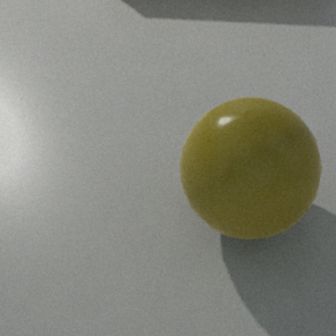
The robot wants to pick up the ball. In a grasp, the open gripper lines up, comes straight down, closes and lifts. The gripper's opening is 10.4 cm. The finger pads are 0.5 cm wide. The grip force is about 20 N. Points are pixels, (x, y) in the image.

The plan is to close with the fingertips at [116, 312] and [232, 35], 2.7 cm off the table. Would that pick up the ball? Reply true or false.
false
